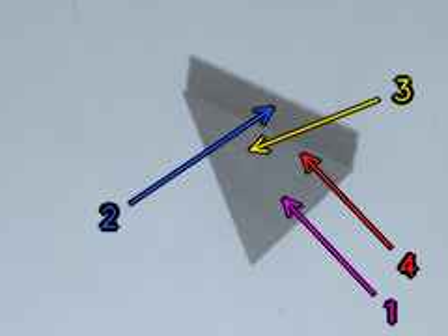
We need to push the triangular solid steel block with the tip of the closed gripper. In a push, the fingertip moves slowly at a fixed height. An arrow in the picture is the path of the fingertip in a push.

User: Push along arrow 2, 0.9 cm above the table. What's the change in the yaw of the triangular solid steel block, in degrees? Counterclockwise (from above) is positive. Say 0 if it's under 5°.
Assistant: -51
